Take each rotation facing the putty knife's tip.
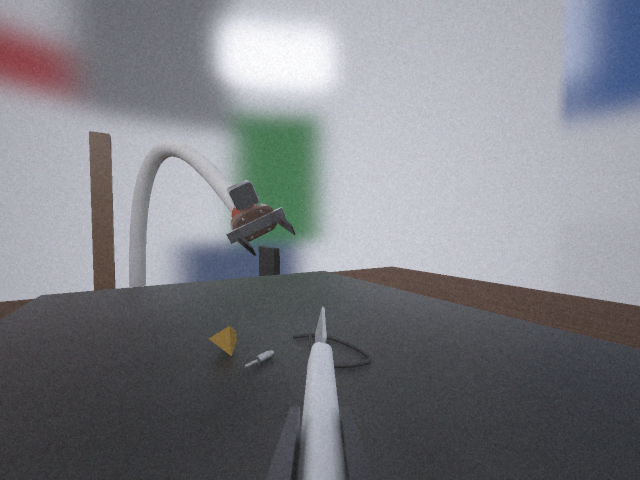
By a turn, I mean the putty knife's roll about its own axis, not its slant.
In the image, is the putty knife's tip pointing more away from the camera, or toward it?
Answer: Away
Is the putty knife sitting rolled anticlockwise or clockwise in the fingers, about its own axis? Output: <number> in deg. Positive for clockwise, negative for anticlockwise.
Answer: -14
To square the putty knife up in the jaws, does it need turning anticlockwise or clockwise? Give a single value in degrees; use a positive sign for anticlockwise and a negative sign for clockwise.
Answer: -14
